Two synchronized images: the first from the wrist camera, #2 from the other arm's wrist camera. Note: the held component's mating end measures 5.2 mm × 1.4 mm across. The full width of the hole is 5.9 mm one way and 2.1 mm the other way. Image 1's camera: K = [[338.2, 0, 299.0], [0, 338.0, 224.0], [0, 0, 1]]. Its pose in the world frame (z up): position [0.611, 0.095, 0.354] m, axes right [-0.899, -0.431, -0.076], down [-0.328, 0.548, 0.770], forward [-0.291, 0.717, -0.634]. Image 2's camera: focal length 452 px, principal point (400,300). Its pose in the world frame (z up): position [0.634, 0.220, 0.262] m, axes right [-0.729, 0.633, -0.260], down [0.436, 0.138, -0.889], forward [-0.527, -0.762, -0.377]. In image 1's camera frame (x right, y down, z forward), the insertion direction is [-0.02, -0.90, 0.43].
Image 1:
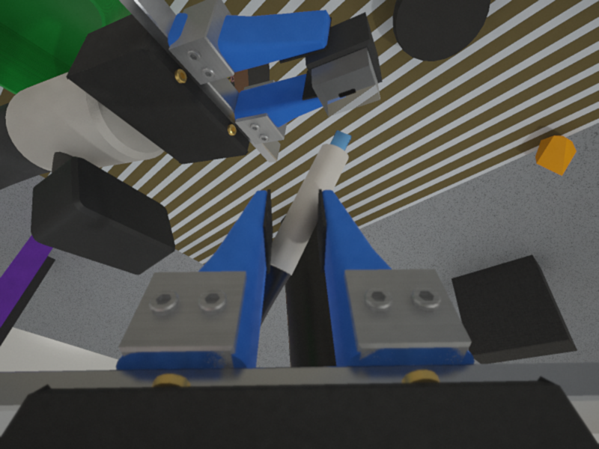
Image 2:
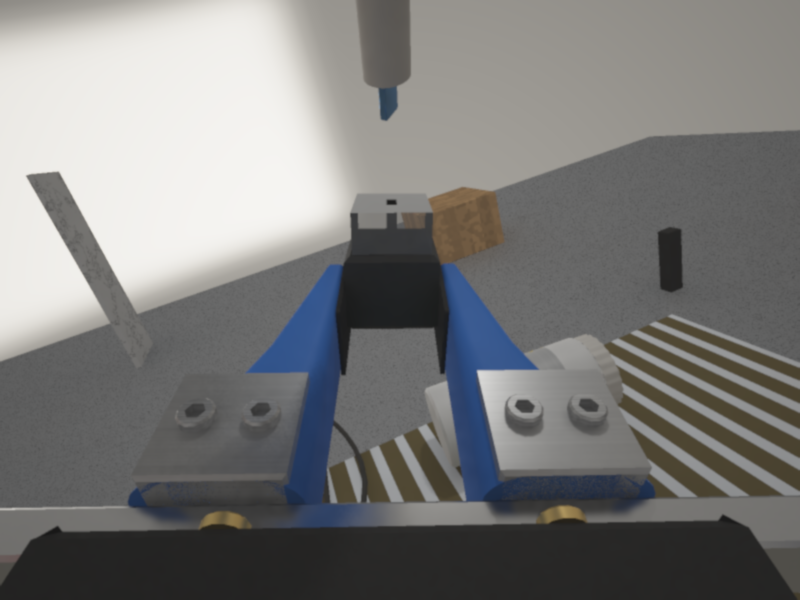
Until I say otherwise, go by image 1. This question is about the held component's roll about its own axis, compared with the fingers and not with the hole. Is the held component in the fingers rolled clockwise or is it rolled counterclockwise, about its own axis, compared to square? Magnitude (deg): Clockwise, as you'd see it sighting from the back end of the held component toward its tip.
Counterclockwise, 2°
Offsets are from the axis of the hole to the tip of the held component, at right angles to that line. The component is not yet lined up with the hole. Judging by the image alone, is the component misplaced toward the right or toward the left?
Toward the left
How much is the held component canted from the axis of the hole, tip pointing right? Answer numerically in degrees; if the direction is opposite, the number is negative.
+28
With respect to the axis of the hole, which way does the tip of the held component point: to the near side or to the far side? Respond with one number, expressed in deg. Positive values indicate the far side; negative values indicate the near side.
-5
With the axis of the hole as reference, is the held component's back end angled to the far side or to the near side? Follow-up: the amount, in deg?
Far side, 5°
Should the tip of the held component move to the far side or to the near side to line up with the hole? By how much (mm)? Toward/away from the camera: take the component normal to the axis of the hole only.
Near side, 0.3 mm
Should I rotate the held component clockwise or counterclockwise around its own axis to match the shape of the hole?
Counterclockwise
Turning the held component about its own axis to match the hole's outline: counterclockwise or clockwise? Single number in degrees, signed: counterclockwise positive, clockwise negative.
+25
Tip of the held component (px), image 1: (344,134)
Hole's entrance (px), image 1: (347,93)
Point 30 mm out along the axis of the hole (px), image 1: (354,166)
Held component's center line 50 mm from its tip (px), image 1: (273,276)
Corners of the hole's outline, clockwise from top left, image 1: (337,94), (354,88), (356,92), (339,98)
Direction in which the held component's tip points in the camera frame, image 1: [0.43, -0.87, 0.23]
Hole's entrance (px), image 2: (391,202)
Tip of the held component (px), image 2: (389,113)
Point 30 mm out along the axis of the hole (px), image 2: (390,33)
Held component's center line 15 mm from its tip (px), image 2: (384,25)
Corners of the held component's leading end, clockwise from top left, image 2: (391,106), (398,107), (386,121), (379,120)
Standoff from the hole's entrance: 16.8 mm
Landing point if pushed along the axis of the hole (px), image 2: (390,204)
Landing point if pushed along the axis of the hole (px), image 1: (340,95)
